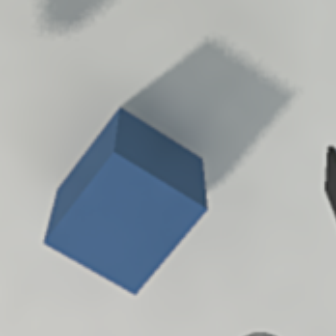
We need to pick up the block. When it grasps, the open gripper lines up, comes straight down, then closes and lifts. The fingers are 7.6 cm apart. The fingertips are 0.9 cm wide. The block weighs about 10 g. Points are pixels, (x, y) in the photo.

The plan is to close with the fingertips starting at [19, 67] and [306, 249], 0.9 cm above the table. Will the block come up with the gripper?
Yes
